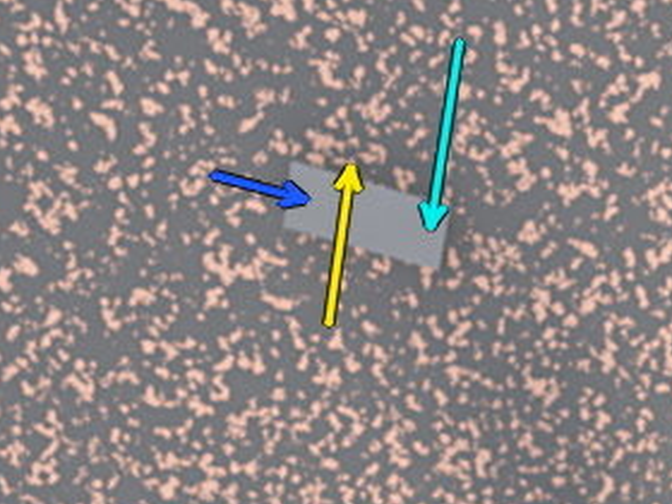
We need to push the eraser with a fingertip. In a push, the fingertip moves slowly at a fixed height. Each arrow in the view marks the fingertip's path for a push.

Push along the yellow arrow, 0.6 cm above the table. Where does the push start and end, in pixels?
From (328, 323) to (350, 168)

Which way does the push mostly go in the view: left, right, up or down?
up

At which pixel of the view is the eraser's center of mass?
(371, 217)

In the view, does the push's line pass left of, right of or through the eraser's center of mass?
Left of it

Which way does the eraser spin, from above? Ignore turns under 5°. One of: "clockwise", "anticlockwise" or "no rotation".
clockwise
